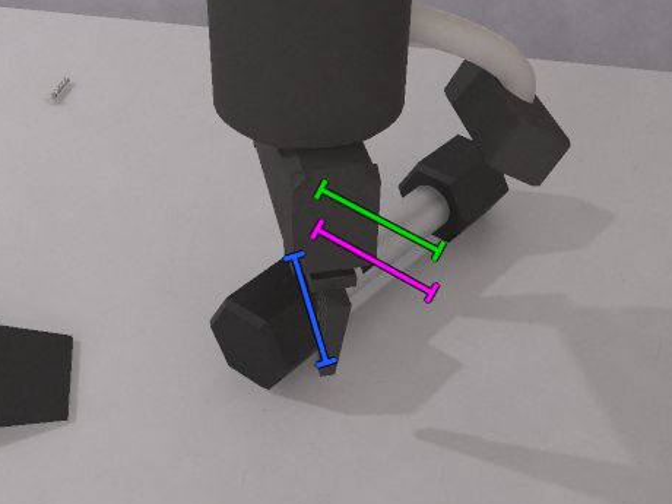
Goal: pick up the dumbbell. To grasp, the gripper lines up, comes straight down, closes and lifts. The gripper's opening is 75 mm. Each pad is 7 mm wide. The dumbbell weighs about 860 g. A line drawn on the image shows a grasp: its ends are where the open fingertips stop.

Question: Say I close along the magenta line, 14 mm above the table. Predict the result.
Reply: It's held firmly, and lifts cleanly.
